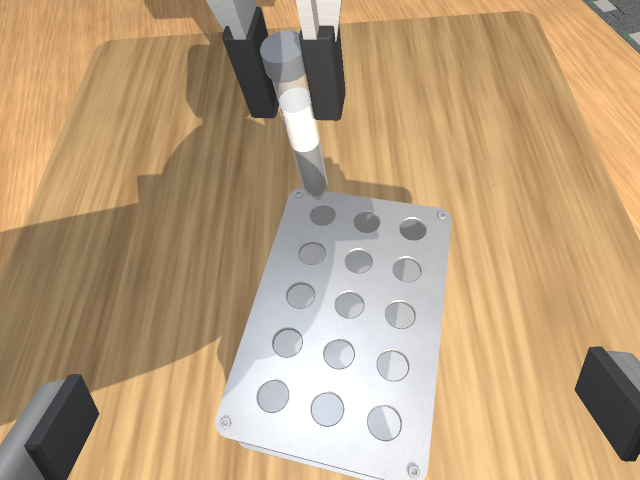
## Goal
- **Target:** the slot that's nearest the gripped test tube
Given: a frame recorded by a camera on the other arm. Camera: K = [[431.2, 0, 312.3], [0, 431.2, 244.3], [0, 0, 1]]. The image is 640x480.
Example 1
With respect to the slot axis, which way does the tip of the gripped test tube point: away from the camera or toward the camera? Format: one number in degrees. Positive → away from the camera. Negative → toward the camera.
4

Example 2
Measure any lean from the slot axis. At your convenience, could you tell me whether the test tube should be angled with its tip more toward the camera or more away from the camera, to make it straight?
Toward

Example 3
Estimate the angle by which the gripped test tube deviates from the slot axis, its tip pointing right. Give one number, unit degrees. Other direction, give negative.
4

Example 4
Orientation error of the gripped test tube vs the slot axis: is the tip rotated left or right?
Right

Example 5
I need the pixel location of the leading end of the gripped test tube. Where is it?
(318, 197)

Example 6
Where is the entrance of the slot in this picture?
(322, 214)

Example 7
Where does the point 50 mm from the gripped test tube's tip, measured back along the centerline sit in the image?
(304, 137)

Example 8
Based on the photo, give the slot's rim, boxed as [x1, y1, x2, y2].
[310, 204, 335, 224]

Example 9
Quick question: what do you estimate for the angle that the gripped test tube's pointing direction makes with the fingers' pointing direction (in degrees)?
0°

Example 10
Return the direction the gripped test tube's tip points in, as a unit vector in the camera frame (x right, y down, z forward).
[0.14, 0.44, 0.89]

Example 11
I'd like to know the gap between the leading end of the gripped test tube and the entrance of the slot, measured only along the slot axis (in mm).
14.9 mm

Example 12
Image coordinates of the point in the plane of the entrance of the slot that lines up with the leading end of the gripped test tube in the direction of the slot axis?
(319, 213)
